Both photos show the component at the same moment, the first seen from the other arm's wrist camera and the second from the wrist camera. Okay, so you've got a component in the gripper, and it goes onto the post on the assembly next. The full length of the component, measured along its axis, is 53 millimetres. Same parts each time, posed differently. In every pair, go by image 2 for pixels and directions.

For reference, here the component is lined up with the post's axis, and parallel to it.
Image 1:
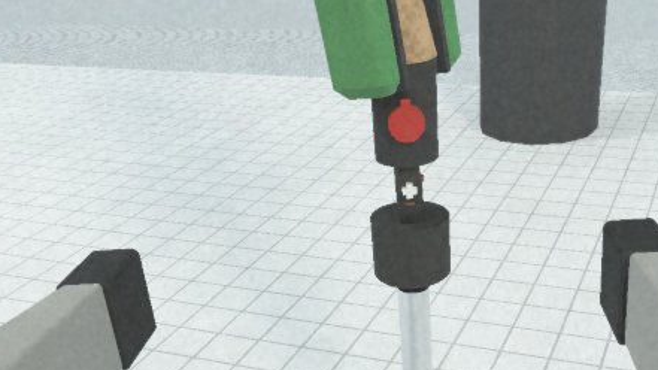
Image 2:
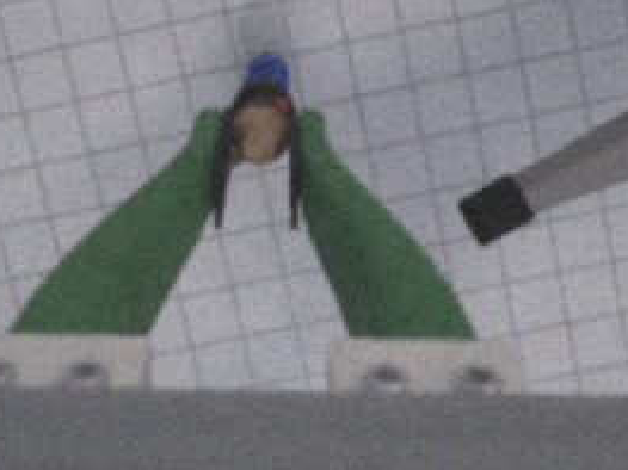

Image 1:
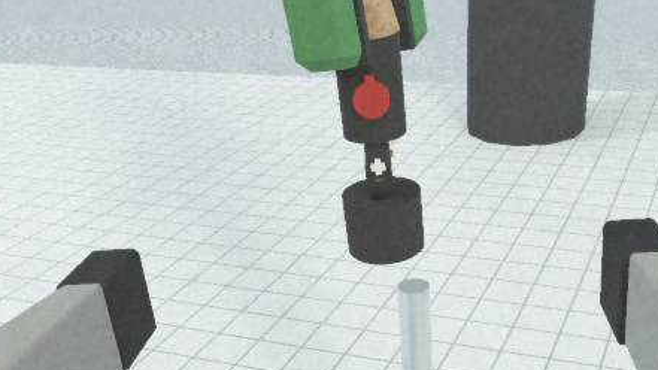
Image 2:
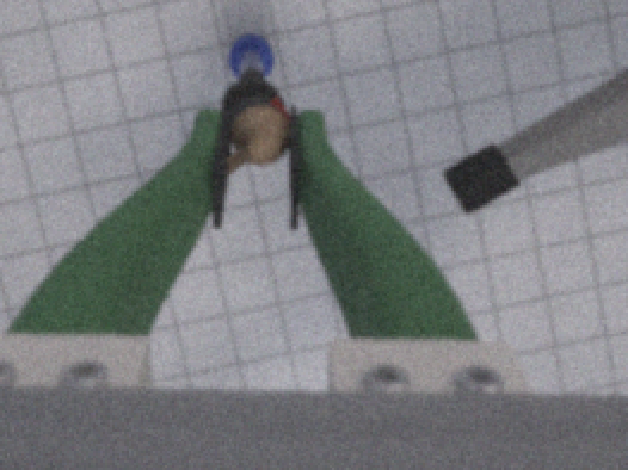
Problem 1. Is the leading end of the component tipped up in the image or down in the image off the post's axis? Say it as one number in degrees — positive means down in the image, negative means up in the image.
0
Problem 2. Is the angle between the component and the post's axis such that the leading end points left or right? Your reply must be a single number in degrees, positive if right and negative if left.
-3
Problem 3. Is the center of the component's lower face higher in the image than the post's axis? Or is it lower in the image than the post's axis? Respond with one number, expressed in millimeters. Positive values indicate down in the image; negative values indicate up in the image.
5.8
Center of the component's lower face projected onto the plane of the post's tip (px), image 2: (251, 104)

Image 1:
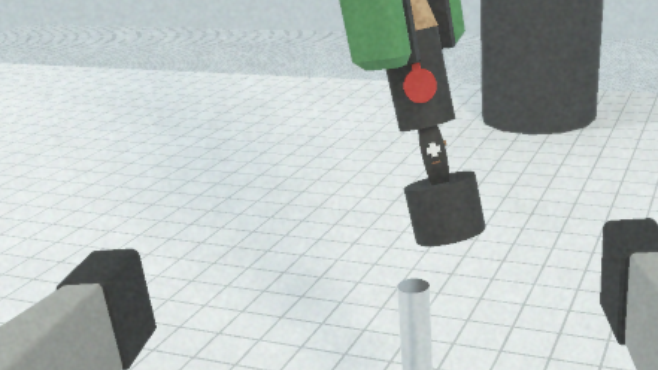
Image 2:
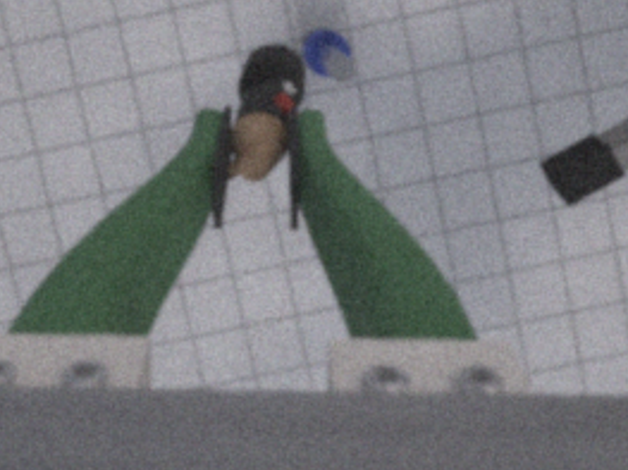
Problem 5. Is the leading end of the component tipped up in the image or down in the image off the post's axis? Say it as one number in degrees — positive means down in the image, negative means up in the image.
-15
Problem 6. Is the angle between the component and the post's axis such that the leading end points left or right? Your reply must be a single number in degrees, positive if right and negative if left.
4
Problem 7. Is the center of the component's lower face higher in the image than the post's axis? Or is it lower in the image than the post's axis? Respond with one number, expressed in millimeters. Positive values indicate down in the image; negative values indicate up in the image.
0.7
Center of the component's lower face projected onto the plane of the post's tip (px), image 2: (274, 72)
